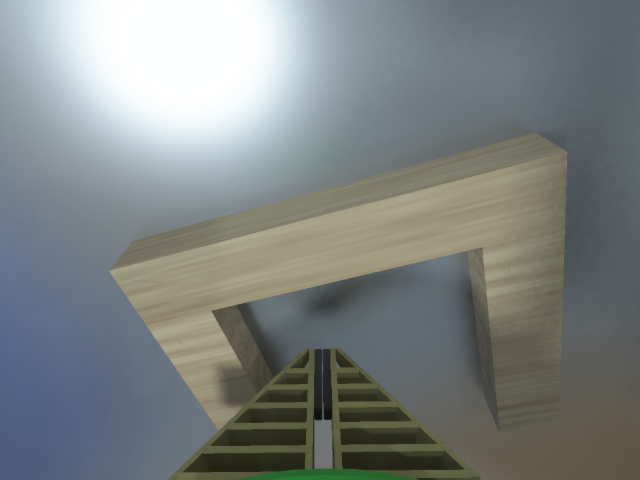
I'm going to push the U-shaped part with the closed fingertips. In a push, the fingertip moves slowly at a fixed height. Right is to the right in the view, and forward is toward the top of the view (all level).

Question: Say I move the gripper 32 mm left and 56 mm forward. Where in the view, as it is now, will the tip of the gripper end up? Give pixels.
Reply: (190, 190)

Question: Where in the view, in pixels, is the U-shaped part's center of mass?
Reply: (355, 315)

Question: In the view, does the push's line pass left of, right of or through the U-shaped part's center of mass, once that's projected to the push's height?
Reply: Left of it

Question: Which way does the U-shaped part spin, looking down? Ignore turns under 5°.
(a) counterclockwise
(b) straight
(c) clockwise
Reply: c
